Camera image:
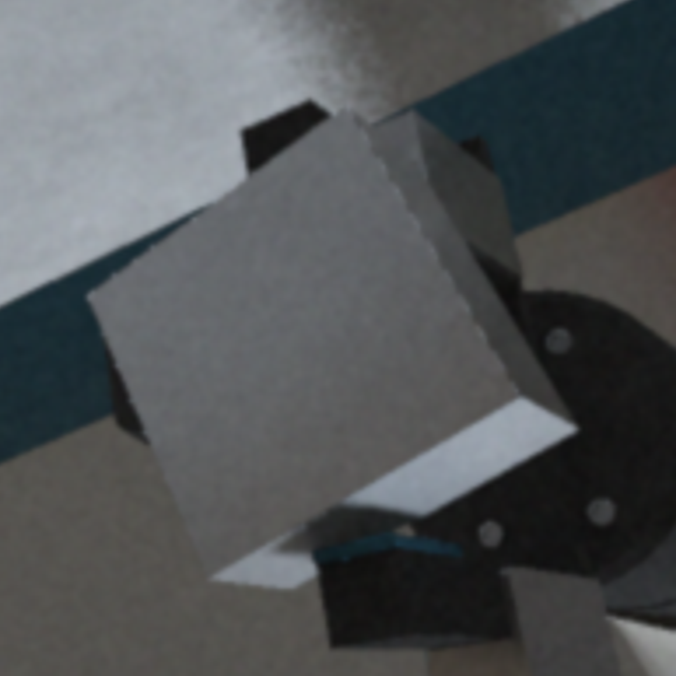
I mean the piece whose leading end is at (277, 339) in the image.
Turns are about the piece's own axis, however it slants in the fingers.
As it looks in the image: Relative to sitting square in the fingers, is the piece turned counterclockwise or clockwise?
counterclockwise
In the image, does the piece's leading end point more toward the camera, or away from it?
toward
